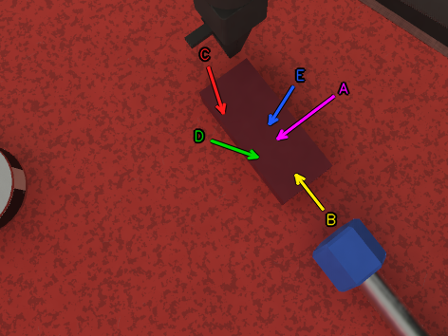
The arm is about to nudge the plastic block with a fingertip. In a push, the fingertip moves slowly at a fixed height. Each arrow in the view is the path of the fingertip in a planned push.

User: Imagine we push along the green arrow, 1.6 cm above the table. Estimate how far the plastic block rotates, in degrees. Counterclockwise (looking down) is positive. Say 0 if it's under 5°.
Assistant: 10
